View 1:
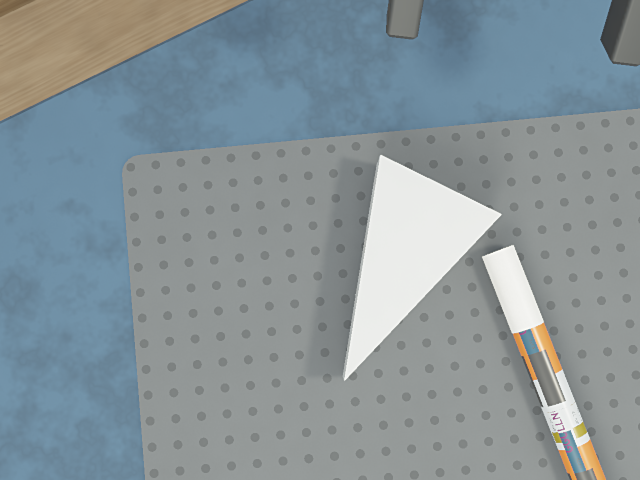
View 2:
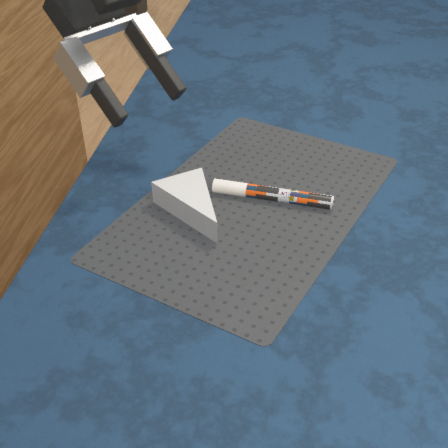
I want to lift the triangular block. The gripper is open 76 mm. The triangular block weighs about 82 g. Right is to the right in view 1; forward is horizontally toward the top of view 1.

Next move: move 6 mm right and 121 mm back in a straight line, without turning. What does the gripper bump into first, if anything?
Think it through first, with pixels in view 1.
Path of the gripper's tip: (510, 41) to (531, 342)
Height above the table: 90 mm to 90 mm
Nothing is in the way.
Answer: Nothing
